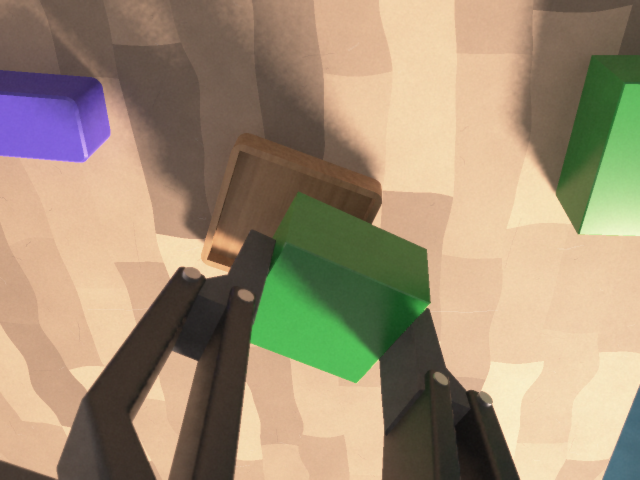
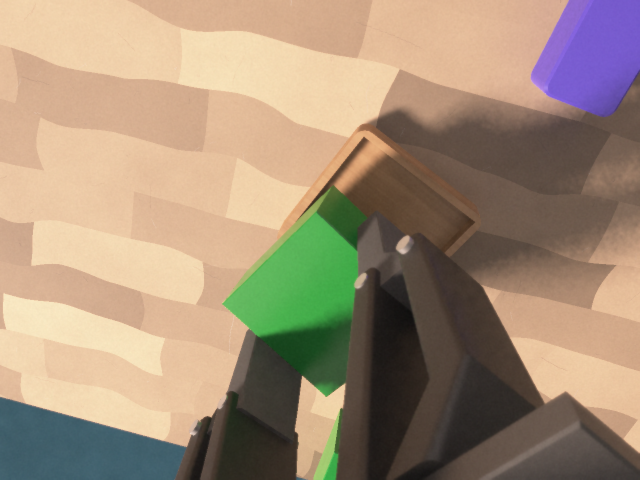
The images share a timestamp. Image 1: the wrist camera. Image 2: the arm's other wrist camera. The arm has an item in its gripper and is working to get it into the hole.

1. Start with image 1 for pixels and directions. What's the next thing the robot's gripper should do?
Swing the item's rear end 5 degrees closer to the camera, pivoting on its leading end. Roll it 6 degrees counterclockwise, as seen from its rear end. Shift the item 18.9 mm left and 5.9 mm closer to the camera. Then push it straight in.
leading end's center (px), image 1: (332, 266)
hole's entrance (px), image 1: (286, 231)
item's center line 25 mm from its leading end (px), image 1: (325, 317)
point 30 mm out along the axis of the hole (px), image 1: (274, 281)
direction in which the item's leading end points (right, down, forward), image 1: [0.11, -0.63, 0.77]
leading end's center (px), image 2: (337, 274)
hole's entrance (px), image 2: (375, 230)
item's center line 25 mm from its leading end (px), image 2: (322, 308)
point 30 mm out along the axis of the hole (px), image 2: (371, 270)
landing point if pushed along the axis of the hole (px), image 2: (339, 262)
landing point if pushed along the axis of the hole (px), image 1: (333, 252)
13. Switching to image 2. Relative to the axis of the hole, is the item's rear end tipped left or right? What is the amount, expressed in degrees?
left, 5 degrees
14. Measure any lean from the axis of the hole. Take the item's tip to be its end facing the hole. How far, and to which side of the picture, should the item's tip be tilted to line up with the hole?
5° to the left
